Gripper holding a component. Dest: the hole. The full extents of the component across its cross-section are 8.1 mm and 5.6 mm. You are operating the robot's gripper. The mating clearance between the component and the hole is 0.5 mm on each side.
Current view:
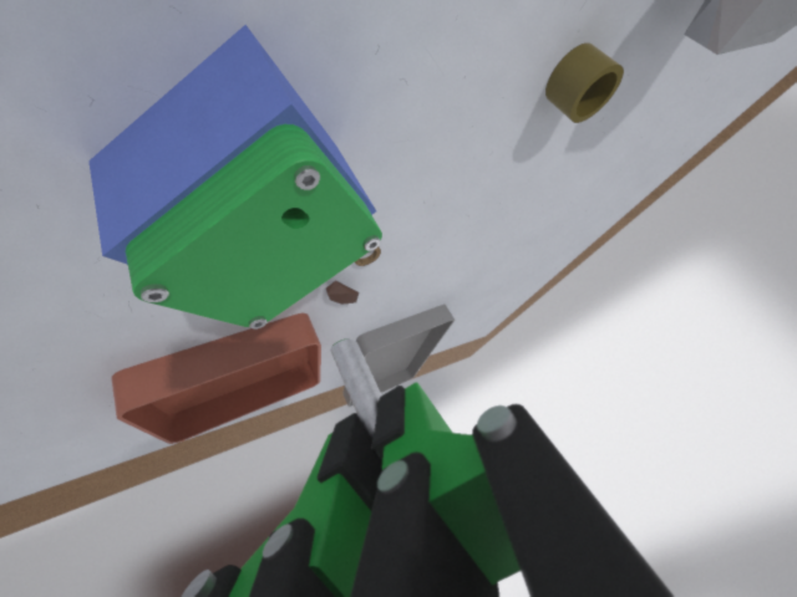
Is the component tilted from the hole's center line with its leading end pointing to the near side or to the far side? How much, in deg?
1 degree to the far side
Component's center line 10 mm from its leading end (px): (359, 382)
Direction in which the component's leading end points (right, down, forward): [-0.44, -0.79, 0.42]
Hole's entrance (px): (295, 218)
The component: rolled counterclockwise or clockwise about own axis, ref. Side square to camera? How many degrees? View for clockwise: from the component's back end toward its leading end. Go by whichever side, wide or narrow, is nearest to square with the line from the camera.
21 degrees counterclockwise
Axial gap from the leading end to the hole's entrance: 41 mm
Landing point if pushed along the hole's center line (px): (288, 224)
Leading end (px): (343, 345)
